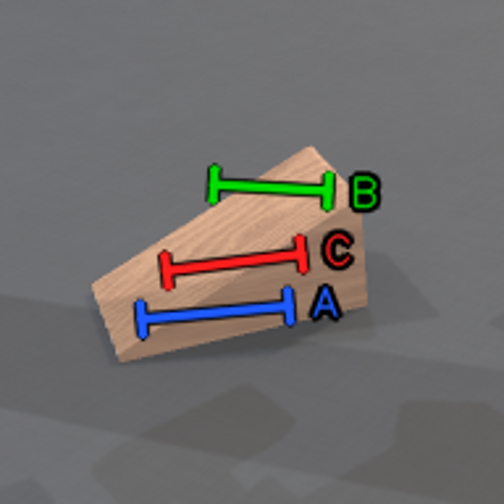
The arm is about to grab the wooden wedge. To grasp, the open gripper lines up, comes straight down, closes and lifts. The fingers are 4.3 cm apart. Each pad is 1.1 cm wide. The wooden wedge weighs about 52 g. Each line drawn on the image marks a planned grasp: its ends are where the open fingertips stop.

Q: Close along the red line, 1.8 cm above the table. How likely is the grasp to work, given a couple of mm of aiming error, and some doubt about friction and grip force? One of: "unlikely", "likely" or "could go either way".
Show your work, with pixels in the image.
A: Open fingertips: (166, 270) and (301, 254)
Way in: a finger hits the wooden wedge at (305, 203).
Answer: unlikely
